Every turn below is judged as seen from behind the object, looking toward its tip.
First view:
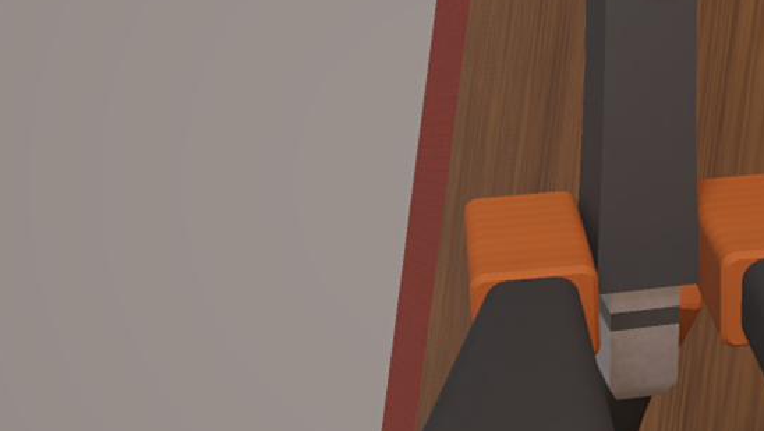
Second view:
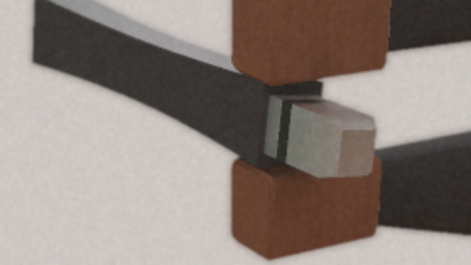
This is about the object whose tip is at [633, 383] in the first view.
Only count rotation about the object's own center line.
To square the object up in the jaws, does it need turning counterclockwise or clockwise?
Clockwise
